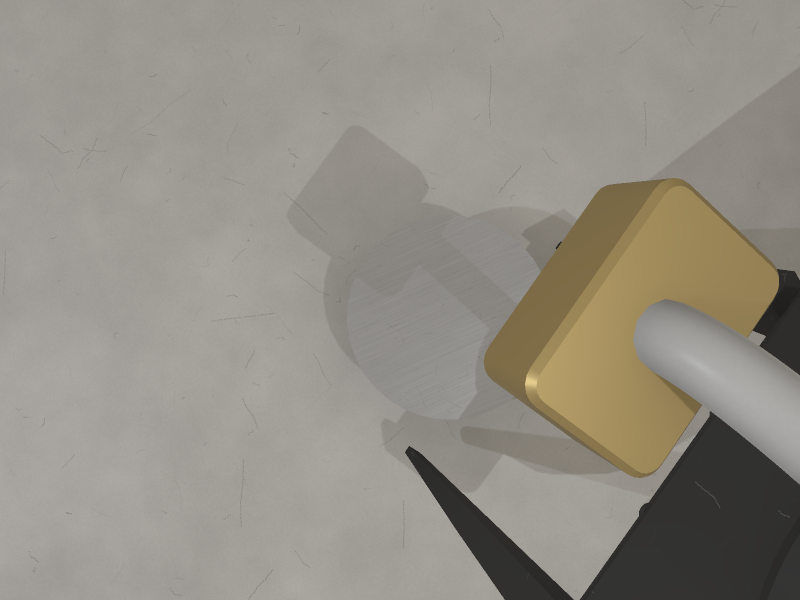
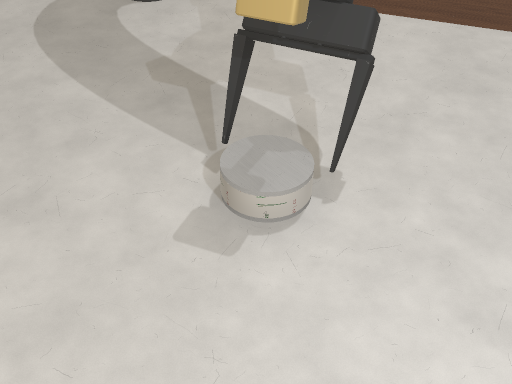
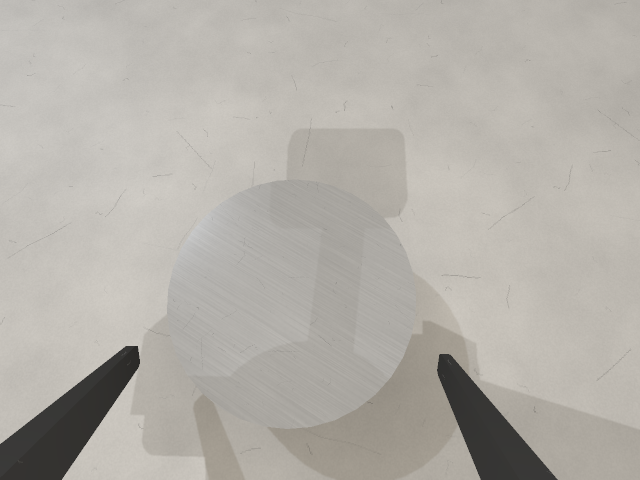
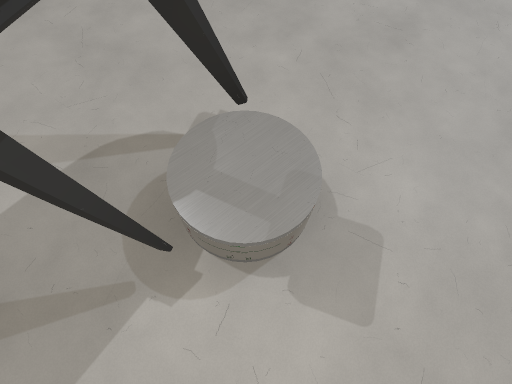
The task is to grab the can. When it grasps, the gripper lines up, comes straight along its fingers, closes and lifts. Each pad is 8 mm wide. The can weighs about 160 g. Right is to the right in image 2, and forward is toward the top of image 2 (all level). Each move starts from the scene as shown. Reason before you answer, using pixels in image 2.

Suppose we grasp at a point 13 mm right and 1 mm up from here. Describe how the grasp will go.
Open fingertips: [239, 143] and [345, 170]
Their height above the table: 26 mm
Way in: clear.
The fingers overlap it by 14 mm from their tips.
They only catch its edge, so the first finger pushes it aside.
Answer: A finger catches its edge, and pushes it aside.

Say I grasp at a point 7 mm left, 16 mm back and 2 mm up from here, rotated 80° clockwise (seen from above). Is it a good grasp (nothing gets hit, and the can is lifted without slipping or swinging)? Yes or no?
Open fingertips: [256, 203] and [280, 134]
Their height above the table: 27 mm
Way in: clear.
The fingers overlap it by 13 mm from their tips.
Width at the pads: 84 mm
Once gripped, the pads press on it head-on.
Weight: about 160 g
Center of mass: [266, 176]
The pads can hold that.
Answer: Yes

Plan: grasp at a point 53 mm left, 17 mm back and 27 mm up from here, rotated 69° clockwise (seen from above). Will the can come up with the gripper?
Open fingertips: [212, 181] and [223, 112]
Their height above the table: 52 mm
Way in: clear.
Between the pads: nothing. They close 25 mm to the side of it.
Answer: No.
